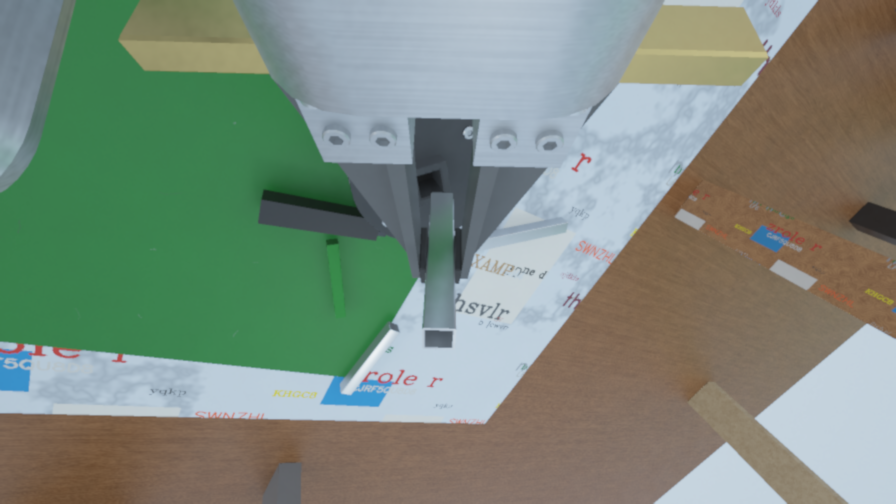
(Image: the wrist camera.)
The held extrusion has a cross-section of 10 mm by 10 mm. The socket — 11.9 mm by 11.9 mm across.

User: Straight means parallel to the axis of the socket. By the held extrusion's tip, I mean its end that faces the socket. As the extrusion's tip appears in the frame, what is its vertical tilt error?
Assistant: Tip tilted up
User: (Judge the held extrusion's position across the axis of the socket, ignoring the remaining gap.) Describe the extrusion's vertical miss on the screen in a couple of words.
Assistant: Too far down
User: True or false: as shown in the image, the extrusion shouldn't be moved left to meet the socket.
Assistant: False
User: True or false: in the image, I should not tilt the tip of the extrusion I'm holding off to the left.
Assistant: False
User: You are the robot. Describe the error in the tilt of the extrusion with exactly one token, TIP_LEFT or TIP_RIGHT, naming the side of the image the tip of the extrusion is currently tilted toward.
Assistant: TIP_RIGHT
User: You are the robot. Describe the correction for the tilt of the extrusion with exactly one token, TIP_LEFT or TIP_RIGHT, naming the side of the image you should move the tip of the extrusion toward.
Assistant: TIP_LEFT
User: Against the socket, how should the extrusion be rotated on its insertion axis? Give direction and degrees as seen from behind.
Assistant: Anticlockwise 10°
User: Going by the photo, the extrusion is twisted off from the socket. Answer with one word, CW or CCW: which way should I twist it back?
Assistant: CCW
